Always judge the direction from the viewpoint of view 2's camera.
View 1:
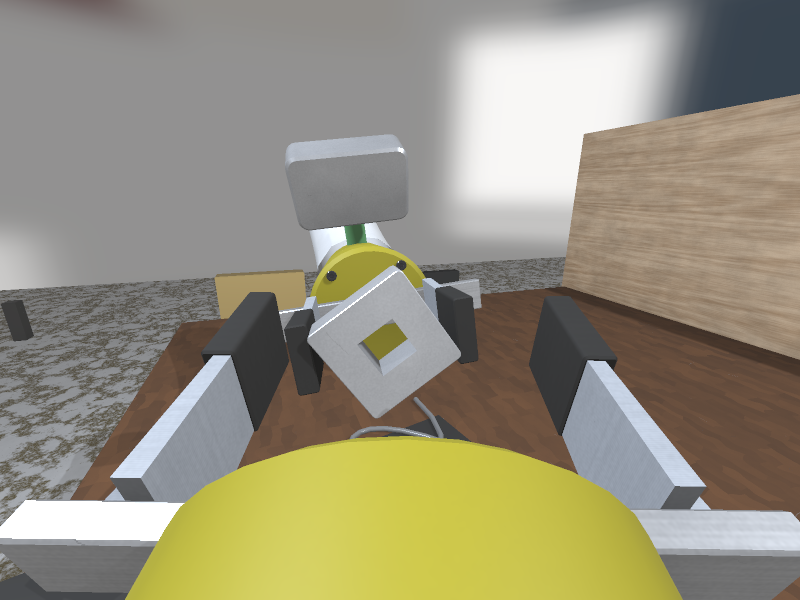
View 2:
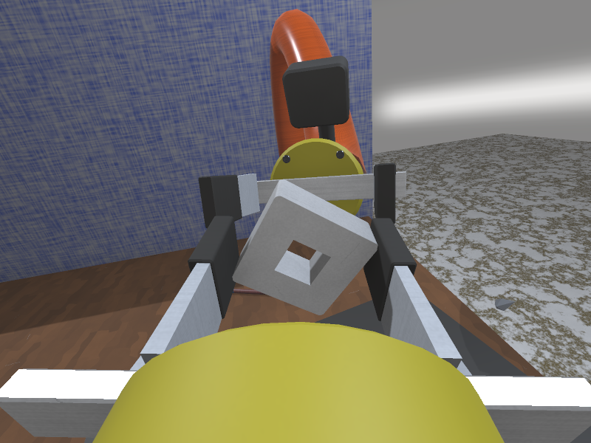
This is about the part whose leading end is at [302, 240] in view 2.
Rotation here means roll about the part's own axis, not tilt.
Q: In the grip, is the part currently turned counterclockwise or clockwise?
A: clockwise
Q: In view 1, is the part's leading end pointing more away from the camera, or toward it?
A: toward
